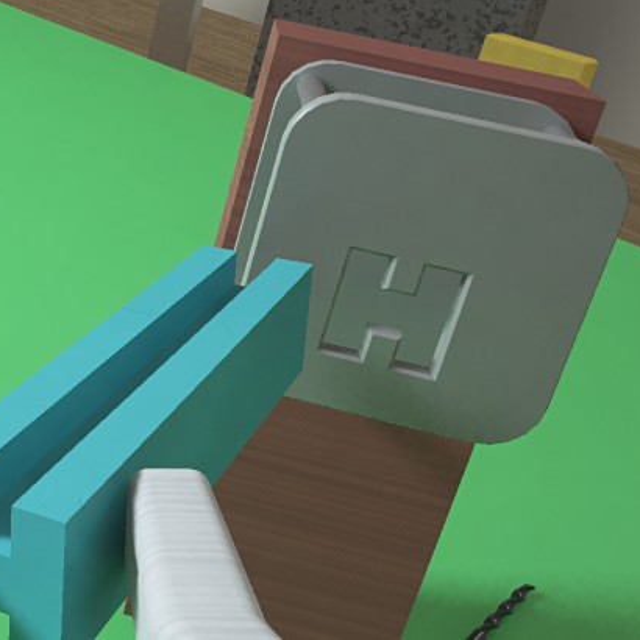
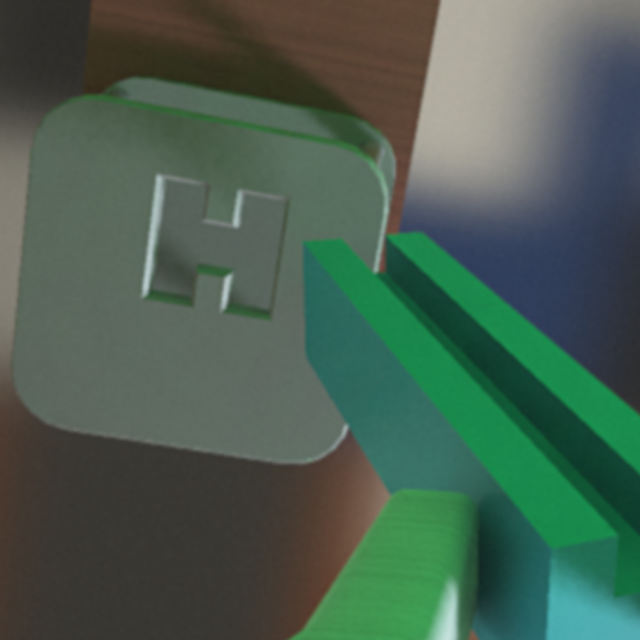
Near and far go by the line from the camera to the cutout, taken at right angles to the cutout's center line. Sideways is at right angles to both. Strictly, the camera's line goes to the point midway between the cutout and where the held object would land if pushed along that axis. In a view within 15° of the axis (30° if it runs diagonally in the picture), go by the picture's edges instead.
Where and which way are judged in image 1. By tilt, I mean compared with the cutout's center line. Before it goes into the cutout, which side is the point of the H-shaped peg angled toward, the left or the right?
It's angled toward the right.
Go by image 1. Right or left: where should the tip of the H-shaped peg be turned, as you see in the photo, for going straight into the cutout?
left
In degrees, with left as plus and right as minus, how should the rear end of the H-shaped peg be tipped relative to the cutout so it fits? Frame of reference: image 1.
-18°
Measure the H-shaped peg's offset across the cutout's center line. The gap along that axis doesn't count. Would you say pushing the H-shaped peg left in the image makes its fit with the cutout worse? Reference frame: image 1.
Yes
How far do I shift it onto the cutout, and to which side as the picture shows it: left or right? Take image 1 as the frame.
24.0 mm to the right
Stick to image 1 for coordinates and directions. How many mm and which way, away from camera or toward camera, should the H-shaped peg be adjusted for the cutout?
11.3 mm away from the camera.
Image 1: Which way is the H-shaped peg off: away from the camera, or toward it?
toward
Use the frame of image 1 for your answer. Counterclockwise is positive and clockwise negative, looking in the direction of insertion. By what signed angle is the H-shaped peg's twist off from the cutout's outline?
+10°
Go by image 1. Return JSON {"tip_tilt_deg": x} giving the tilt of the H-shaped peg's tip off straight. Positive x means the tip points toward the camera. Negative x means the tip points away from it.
{"tip_tilt_deg": -8}
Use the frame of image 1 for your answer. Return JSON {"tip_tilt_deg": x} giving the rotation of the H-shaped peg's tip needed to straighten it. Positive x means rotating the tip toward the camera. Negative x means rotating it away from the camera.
{"tip_tilt_deg": 8}
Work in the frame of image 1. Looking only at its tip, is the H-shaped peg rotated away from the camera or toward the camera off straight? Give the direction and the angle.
Away from the camera, 8°
